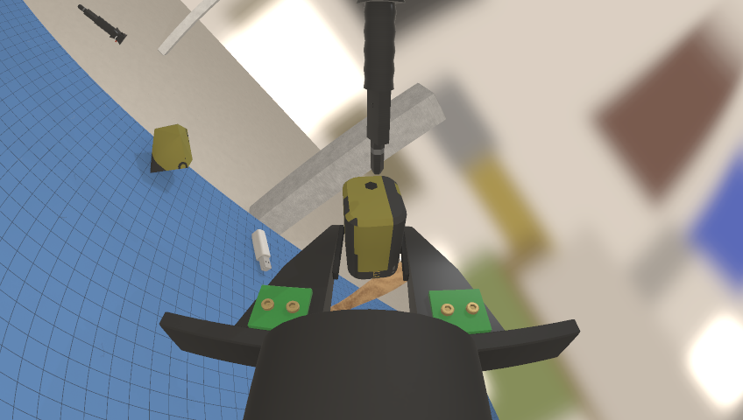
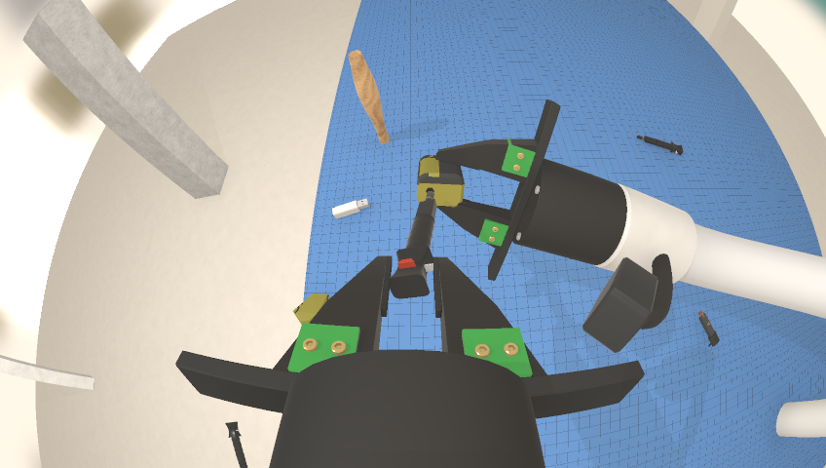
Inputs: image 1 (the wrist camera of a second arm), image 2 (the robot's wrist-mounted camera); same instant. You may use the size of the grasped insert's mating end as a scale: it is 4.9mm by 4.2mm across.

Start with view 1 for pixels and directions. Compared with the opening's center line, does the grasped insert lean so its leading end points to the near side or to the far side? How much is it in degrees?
Near side, 5.8 deg
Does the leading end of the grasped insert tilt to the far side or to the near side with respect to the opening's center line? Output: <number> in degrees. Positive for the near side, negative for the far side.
5.8
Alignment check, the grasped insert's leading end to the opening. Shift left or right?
Left
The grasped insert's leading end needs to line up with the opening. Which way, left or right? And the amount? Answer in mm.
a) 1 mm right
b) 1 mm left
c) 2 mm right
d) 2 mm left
d
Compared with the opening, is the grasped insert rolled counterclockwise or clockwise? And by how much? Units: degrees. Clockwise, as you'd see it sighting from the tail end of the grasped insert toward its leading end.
Unclear from this view: somewhere between 4.0 deg counterclockwise and 33.0 deg counterclockwise. A closer look or another angle would help.
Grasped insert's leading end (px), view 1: [377, 173]
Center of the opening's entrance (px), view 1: [371, 185]
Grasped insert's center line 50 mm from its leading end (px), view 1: [379, 34]
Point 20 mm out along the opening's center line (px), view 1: [373, 140]
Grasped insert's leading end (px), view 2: [430, 192]
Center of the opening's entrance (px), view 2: [430, 191]
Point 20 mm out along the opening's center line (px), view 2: [429, 207]
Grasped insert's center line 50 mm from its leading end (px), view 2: [418, 243]
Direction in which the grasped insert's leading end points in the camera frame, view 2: [0.15, -0.55, 0.82]
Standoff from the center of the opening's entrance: 6 mm
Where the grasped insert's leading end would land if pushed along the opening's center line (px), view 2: [430, 188]
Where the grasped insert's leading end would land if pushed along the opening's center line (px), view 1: [376, 186]
